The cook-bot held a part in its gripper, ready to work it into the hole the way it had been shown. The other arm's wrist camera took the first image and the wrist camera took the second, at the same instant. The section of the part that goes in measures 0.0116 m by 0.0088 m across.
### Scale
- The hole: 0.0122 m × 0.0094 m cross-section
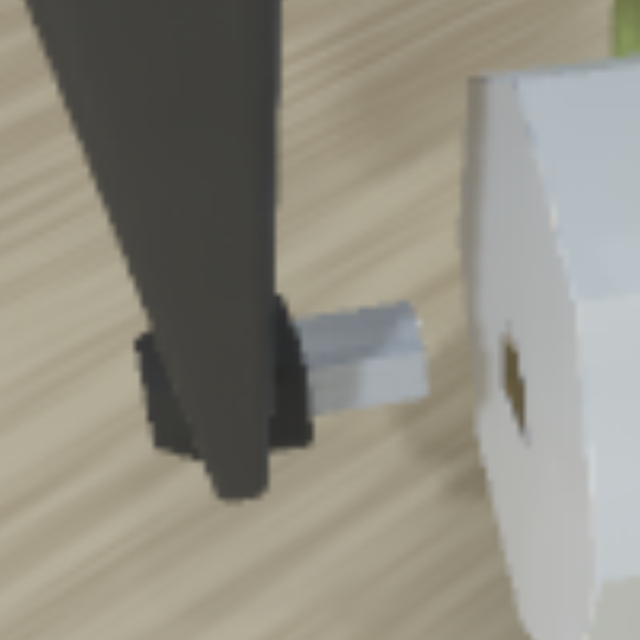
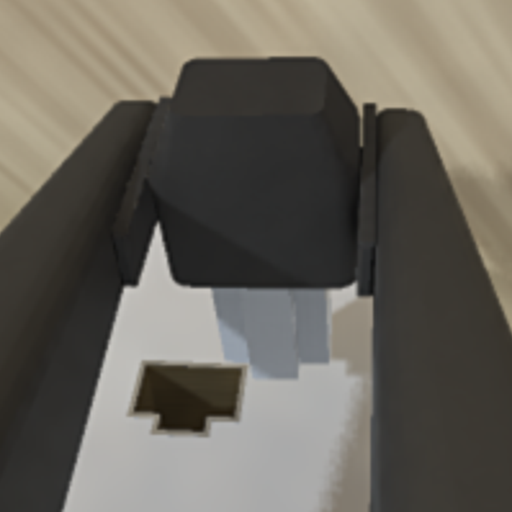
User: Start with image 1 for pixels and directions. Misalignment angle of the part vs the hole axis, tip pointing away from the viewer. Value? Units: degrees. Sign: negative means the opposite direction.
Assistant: 2
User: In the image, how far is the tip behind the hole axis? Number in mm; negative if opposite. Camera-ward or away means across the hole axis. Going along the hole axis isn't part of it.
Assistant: 9.7
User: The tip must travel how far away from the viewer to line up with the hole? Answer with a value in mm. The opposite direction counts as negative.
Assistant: -9.7
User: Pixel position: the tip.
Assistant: (416, 349)
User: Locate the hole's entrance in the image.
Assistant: (513, 385)
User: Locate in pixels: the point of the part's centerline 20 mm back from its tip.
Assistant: (258, 375)
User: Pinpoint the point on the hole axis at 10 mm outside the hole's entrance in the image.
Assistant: (432, 397)
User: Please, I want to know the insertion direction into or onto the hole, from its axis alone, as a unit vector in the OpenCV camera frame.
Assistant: [0.98, -0.16, 0.08]
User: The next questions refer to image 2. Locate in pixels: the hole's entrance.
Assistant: (188, 390)
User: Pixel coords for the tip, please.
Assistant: (279, 341)
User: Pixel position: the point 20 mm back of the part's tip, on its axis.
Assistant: (264, 209)
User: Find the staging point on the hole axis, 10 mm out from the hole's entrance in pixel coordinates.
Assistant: (179, 337)
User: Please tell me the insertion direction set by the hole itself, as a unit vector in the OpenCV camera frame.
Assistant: [0.01, 0.73, 0.68]
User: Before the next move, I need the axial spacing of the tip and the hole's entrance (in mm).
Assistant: 9.8 mm
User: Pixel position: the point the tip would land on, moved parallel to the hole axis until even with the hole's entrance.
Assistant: (282, 392)
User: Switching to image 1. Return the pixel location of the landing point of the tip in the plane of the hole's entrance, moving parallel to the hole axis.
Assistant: (494, 338)
